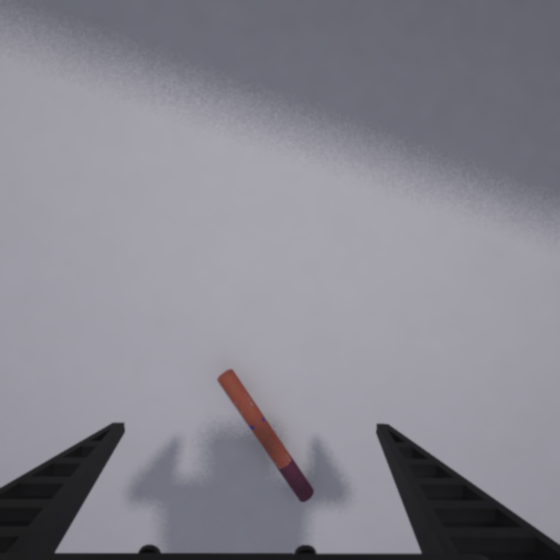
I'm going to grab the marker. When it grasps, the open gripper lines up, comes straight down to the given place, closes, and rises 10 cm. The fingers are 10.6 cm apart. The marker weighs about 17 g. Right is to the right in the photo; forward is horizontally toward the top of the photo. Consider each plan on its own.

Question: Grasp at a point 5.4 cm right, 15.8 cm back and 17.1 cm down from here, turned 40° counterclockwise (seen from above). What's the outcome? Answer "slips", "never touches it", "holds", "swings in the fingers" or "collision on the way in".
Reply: slips

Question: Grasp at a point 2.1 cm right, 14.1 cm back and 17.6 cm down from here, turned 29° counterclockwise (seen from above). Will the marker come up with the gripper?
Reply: Yes

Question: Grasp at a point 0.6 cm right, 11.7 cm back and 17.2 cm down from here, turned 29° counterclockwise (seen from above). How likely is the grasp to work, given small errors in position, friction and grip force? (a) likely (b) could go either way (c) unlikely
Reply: b

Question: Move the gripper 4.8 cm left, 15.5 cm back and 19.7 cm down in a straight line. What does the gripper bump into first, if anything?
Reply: The marker

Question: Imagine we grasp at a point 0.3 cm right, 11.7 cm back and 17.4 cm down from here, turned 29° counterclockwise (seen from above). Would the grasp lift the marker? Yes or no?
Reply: Yes

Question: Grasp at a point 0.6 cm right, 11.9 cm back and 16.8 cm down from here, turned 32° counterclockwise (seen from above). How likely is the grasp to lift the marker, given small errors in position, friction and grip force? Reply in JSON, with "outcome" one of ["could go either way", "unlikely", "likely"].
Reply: {"outcome": "unlikely"}

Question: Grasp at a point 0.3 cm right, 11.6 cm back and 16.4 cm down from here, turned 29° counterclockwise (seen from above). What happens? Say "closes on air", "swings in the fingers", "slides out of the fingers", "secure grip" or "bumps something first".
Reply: closes on air

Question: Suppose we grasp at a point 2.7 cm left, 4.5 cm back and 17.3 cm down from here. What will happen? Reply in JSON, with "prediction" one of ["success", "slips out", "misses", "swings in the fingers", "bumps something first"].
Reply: {"prediction": "misses"}

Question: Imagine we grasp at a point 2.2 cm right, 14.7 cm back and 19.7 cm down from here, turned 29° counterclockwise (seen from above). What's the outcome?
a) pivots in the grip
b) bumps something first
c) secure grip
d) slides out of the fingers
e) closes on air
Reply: b
